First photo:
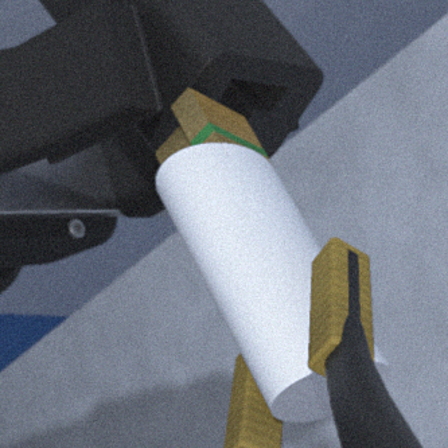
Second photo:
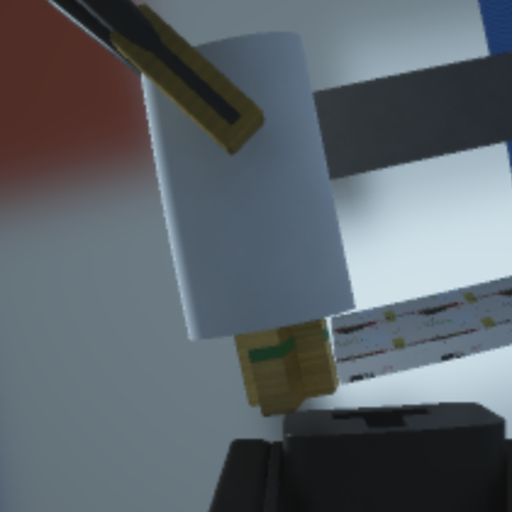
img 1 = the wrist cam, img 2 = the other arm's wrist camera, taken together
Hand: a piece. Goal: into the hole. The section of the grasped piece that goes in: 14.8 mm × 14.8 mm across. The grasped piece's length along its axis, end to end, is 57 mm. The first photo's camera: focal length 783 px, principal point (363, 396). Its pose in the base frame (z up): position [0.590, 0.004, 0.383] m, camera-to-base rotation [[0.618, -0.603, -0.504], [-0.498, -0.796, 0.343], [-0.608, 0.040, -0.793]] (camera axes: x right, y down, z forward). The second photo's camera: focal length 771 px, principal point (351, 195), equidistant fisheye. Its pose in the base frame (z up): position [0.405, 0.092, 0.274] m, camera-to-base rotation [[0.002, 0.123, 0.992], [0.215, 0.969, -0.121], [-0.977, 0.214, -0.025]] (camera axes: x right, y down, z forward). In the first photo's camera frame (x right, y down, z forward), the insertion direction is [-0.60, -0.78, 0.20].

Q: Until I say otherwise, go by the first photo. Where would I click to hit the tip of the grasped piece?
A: (190, 129)
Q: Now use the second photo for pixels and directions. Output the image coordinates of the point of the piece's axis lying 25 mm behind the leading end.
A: (256, 251)
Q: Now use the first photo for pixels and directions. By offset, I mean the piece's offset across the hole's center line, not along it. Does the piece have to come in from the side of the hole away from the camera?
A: No
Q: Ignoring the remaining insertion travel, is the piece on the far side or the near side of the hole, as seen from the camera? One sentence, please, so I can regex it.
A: It is on the near side.
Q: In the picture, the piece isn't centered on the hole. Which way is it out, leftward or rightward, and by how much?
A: Leftward, 8.9 mm
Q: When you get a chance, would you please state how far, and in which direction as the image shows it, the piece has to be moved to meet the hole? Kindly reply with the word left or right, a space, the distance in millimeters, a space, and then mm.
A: right 8.9 mm
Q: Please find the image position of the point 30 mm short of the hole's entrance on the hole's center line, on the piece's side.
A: (330, 228)
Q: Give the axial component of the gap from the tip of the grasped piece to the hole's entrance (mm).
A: 3.2
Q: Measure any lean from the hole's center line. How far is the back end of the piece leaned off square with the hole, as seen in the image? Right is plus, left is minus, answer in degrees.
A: -7°
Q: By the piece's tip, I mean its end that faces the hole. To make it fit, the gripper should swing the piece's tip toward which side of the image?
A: Left
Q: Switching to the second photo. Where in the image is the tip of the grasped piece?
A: (288, 404)
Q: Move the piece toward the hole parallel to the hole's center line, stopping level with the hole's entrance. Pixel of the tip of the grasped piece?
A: (289, 424)
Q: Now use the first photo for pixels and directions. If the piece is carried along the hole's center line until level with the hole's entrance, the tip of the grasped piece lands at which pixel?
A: (180, 116)
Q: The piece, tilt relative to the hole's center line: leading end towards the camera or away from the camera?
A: away
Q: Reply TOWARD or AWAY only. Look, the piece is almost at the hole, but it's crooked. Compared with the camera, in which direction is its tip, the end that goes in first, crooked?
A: AWAY
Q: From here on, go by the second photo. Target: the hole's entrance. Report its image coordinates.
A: (384, 418)
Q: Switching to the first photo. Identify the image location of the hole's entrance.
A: (240, 117)
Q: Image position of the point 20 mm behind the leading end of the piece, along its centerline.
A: (236, 213)
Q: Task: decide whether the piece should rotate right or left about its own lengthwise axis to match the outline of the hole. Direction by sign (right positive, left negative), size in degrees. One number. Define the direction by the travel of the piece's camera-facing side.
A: -12
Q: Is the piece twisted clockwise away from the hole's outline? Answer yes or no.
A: Yes
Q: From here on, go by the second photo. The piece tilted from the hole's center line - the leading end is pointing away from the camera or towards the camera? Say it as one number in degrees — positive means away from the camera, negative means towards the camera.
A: 4
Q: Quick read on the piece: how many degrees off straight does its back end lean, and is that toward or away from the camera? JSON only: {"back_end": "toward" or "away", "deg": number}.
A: {"back_end": "toward", "deg": 4}
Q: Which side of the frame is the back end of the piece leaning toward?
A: Left
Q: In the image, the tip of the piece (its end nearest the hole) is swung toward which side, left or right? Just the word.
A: right
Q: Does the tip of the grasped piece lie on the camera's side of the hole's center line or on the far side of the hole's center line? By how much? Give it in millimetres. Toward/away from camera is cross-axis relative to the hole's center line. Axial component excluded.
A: 1.8 mm to the camera's side
